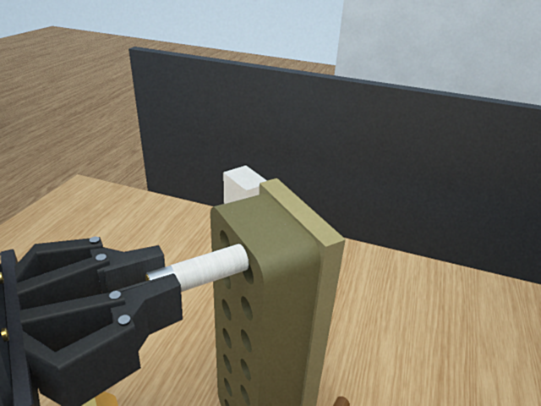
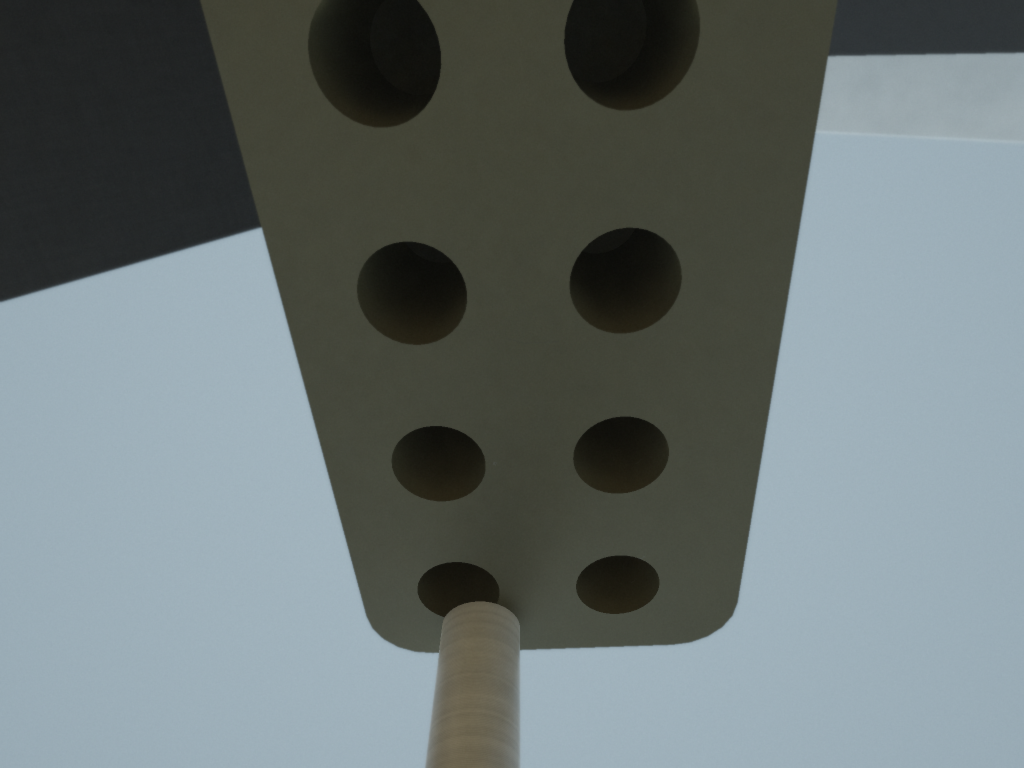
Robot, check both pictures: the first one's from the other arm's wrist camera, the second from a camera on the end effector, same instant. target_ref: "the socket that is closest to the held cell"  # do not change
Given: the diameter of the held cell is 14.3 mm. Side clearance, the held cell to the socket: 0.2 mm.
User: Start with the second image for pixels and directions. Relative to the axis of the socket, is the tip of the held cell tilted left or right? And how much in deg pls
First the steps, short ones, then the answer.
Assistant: Tip at (481, 626)
20 mm back along its center line: (475, 731)
If it were straight, that would be at (474, 731)
The difference has a component of 0.4 px right
At about 6.36 px/mm, that's 0.4 / 6.36 = 0.1 mm
Its back end leans asin(0.1 / 20) = 0° that way
=> 0°
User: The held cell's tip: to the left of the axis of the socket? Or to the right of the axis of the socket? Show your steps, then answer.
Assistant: Tip at (481, 626), socket at (458, 591)
Gap along the axis ≈ 1.0 mm
Pushed straight in, it lands at (481, 621)
Its miss has a component of 25.5 px right
Scale that way ≈ 5.49 px/mm
Offset = 25.5 / 5.49 = 4.6 mm
=> Right
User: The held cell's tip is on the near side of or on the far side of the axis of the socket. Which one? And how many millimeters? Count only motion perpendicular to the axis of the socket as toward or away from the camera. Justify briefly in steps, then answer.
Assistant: The second image: tip at (481, 626), socket at (458, 591)
The first image: tip at (242, 256), socket at (247, 271)
Let g be the gap along the axis, d the offset away from the second image's camera, and s the offset to the right in the second image
s ≈ 4.6 mm
In the second image it looks 5.7 mm out along the axis: 0.75 g + 0.67 d - 0.02 s = 5.7
In the first image it looks -0.2 mm out along the axis: 0.94 g - 0.28 d + 0.2 s = -0.2
Solving: g = 1.0 mm, d = 7.5 mm
=> Far side, 7.5 mm
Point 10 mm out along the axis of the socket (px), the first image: (230, 277)
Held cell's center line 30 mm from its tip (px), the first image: (189, 274)
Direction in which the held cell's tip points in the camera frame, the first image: [0.86, -0.24, 0.45]
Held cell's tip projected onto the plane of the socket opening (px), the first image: (244, 256)
